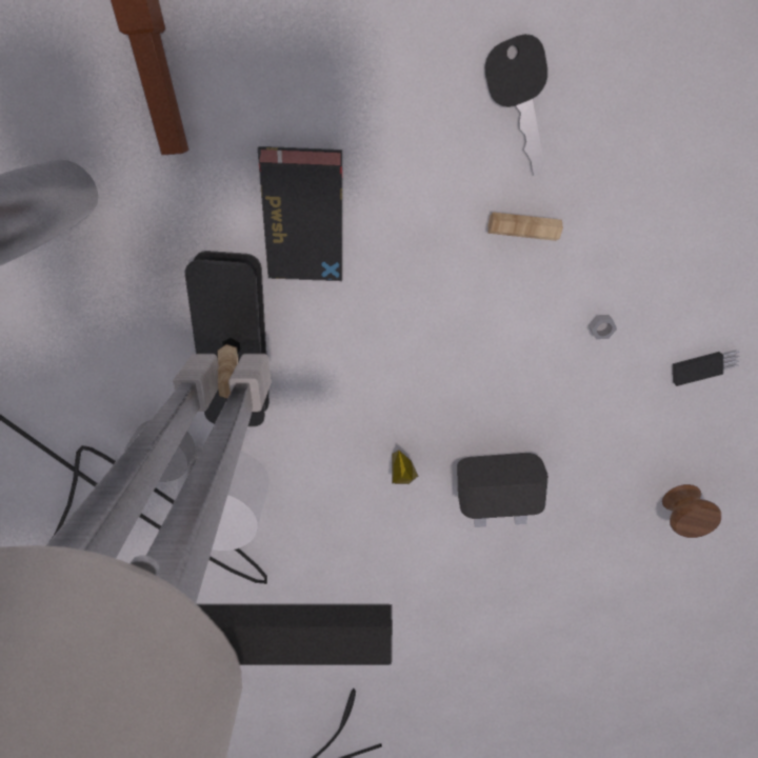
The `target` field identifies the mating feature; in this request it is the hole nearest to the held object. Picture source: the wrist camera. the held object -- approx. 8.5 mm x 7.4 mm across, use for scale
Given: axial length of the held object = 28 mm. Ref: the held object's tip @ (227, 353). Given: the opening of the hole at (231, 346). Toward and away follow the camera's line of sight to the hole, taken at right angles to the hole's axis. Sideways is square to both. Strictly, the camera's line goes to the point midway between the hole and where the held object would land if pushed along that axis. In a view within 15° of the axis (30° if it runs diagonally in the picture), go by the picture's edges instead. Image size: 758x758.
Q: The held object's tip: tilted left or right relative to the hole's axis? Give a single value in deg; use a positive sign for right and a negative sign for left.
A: -13
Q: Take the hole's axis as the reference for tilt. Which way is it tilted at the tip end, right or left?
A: left
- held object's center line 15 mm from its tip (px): (228, 372)
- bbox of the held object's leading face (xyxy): [218, 345, 237, 361]
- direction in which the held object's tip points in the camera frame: [-0.25, -0.54, 0.80]
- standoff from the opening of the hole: 6.2 mm
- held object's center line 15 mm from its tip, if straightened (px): (218, 372)
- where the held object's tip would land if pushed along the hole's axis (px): (231, 346)
